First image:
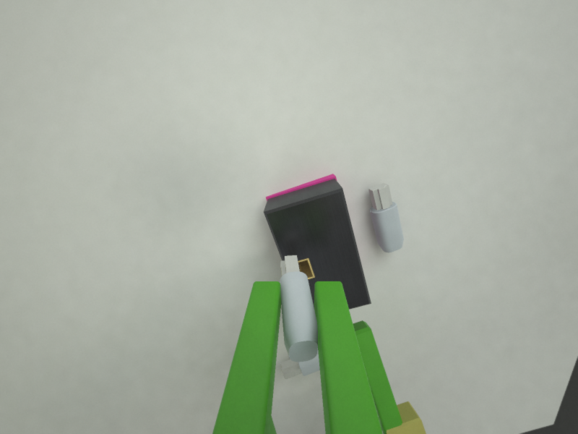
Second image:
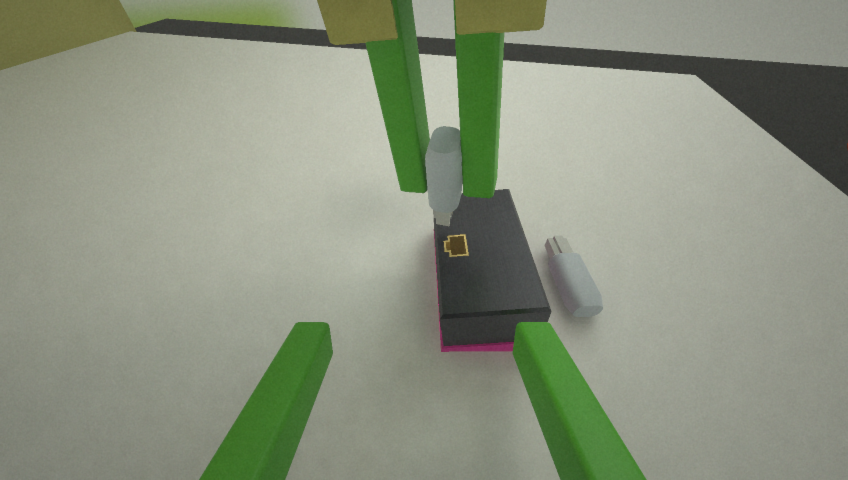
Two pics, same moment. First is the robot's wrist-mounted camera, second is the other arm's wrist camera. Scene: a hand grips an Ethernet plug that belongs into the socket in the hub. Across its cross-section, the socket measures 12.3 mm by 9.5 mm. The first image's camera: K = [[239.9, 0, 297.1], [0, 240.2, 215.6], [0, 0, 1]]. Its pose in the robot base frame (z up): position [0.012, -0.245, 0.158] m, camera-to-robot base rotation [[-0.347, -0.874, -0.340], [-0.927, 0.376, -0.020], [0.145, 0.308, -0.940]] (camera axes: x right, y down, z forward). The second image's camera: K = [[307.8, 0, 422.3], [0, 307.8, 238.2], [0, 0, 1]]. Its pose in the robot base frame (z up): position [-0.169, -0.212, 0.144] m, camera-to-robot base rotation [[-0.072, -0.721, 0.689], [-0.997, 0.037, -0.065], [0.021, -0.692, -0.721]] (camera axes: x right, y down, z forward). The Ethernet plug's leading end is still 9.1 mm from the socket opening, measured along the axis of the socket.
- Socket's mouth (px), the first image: (304, 269)
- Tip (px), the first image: (290, 263)
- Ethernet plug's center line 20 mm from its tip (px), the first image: (294, 291)
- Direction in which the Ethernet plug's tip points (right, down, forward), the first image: [-0.12, -0.53, 0.84]
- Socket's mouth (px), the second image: (457, 245)
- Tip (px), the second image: (445, 216)
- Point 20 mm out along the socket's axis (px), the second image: (456, 215)
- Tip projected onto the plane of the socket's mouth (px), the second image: (446, 228)
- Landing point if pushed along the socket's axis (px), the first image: (290, 255)
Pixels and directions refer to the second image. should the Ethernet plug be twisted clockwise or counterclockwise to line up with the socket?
counterclockwise
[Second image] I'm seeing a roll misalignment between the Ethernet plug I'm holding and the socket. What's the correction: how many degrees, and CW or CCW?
17° CCW
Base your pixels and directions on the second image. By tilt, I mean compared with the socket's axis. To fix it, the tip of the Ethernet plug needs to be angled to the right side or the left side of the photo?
It needs to be angled to the right side.
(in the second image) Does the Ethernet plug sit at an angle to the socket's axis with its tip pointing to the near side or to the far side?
Far side
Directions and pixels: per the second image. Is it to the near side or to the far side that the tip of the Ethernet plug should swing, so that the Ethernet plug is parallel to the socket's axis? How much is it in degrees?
13 deg to the near side
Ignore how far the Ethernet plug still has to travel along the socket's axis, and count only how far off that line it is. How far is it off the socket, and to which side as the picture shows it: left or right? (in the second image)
5 mm to the left
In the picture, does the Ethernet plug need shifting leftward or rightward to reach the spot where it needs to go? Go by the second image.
It needs shifting rightward.
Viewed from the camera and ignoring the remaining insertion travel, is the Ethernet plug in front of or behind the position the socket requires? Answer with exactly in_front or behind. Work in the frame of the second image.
behind
